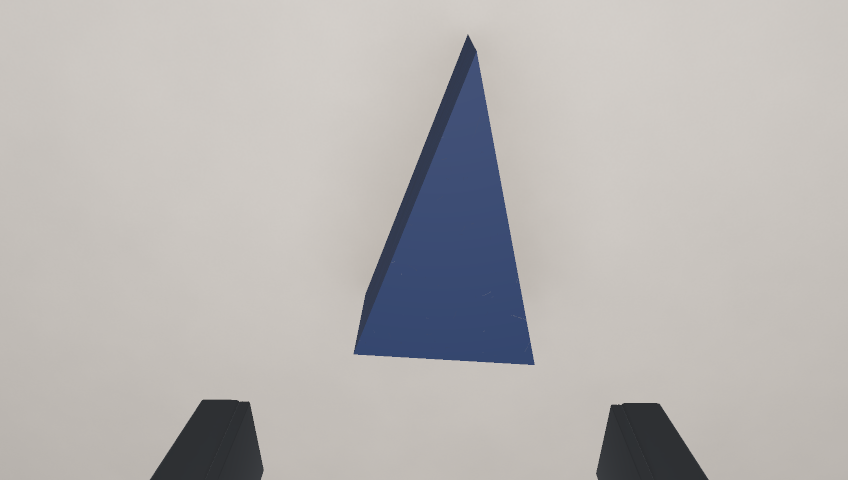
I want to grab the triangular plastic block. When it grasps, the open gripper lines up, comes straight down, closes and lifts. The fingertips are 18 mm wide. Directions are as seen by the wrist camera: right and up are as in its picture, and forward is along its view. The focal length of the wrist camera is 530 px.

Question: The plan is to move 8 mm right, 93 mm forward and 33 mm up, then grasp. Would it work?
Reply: Yes

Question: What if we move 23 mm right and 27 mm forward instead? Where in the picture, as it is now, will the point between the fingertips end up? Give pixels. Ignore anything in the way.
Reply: (527, 394)

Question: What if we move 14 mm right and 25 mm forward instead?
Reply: (488, 397)
